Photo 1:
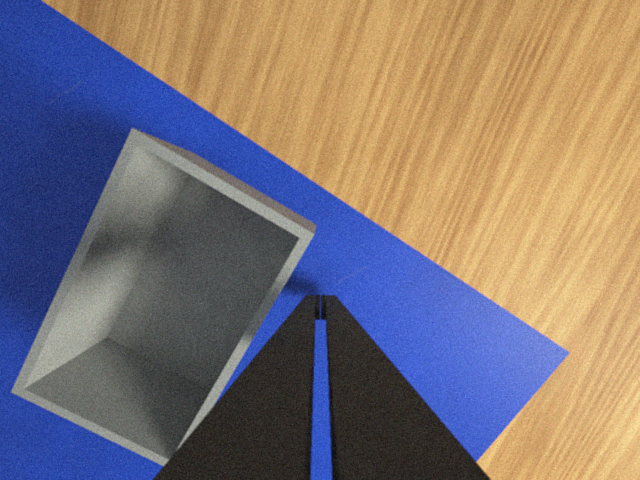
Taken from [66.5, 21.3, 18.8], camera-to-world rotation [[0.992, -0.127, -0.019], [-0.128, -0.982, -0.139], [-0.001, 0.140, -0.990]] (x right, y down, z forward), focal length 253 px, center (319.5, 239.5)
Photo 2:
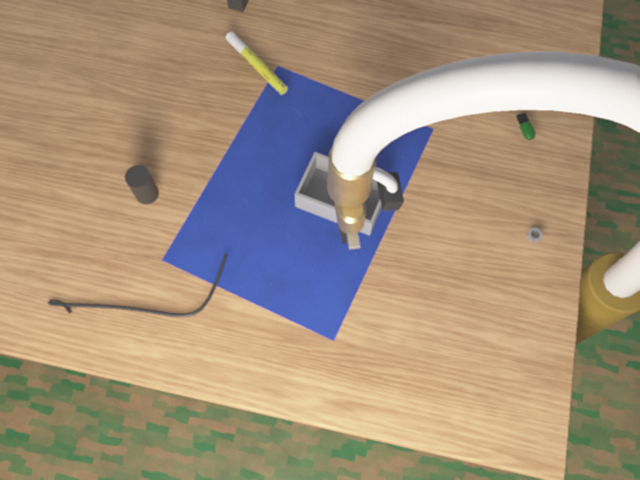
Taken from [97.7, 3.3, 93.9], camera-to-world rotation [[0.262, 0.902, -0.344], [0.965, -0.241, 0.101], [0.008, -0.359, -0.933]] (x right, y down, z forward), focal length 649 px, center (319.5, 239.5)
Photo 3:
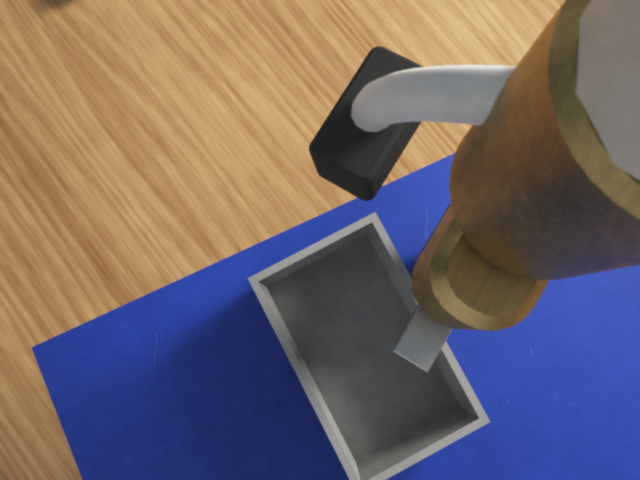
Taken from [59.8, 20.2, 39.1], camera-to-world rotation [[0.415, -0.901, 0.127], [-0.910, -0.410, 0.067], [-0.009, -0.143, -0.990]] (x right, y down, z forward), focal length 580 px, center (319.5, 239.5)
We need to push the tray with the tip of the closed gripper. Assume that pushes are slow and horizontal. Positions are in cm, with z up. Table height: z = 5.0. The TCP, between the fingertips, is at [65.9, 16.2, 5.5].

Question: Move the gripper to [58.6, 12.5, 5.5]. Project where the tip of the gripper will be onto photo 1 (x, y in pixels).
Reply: [203, 374]

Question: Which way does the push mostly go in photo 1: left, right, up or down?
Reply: left

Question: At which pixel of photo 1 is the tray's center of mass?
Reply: [190, 292]

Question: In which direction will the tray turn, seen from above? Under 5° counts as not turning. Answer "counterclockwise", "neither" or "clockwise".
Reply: clockwise
